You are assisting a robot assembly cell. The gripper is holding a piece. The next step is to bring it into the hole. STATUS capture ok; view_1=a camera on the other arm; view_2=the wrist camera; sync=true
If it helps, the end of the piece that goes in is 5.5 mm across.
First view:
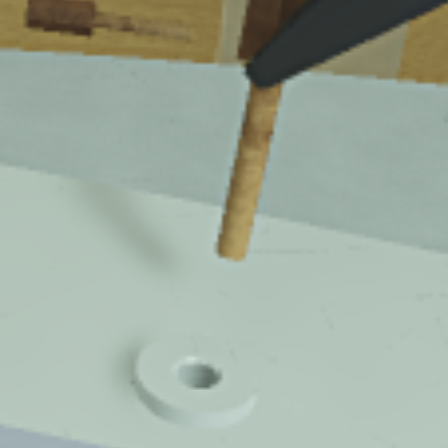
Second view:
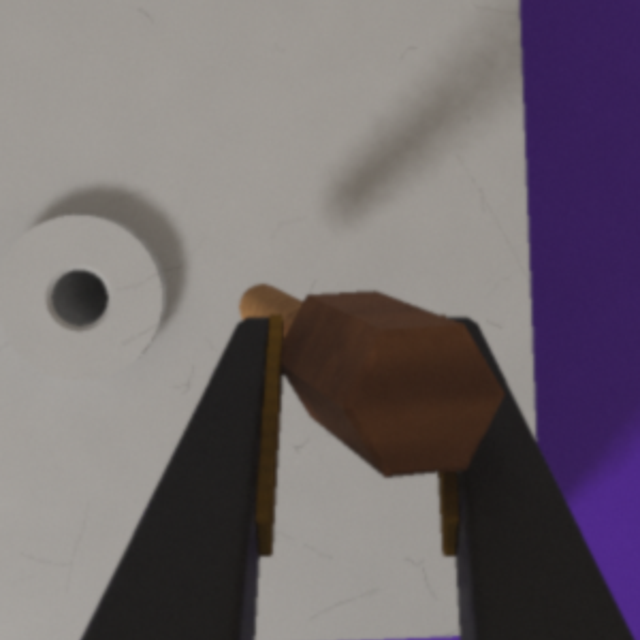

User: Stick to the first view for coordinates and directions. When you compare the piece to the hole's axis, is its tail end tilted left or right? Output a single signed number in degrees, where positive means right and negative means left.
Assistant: 2

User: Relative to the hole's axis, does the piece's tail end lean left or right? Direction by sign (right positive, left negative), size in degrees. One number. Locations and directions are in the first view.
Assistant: 2

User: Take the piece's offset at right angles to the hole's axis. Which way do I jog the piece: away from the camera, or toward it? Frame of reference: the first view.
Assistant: toward

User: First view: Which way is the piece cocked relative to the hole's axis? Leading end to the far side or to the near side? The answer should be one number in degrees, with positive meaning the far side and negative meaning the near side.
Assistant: -16

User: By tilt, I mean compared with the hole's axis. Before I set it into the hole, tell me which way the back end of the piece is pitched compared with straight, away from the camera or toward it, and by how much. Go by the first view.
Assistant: Away from the camera by 16°
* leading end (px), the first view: (230, 255)
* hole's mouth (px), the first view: (197, 372)
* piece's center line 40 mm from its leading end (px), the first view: (276, 37)
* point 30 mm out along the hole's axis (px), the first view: (222, 227)
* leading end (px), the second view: (261, 306)
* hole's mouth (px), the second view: (79, 298)
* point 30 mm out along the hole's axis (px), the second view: (19, 328)
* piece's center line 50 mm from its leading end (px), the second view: (388, 379)
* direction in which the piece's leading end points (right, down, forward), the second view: [-0.28, -0.09, 0.96]
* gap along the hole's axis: 8.8 mm
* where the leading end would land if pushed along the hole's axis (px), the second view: (266, 298)
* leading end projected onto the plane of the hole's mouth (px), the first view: (223, 295)
